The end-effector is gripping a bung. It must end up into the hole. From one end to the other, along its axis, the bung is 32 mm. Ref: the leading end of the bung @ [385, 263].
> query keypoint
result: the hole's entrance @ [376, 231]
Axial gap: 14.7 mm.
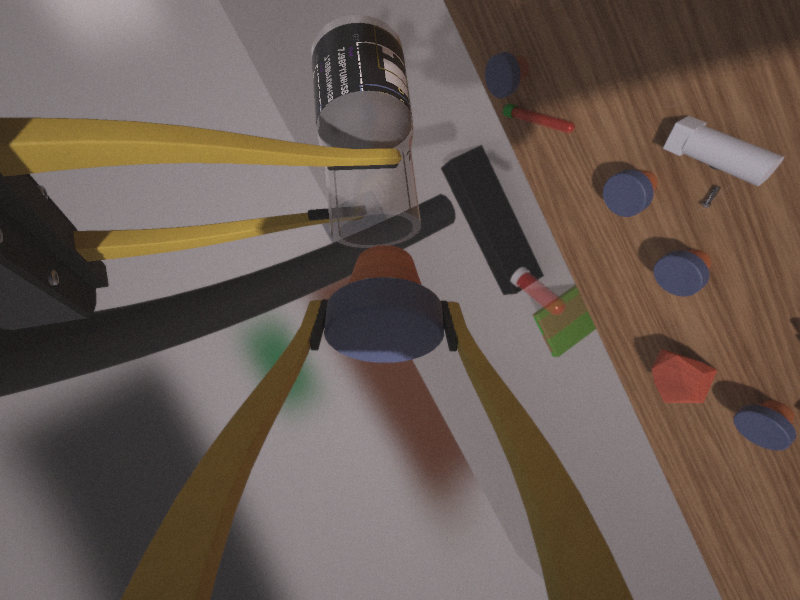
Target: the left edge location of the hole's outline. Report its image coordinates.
[339, 234]

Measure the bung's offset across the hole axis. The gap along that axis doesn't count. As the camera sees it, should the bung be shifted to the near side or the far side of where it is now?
the far side

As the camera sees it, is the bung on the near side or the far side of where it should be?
the near side

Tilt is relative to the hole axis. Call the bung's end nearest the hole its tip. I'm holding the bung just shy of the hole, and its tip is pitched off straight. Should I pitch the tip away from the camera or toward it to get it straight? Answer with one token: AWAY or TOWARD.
TOWARD

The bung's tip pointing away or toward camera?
away

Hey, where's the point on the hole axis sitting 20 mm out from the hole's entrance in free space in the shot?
[381, 279]

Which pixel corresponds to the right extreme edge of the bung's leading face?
[413, 263]

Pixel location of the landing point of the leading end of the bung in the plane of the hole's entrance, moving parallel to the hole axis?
[381, 228]

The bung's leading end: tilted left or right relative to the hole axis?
right

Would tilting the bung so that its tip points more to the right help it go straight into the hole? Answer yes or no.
no

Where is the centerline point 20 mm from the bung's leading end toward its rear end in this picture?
[384, 308]

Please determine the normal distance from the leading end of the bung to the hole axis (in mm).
3

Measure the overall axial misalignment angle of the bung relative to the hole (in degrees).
20.7
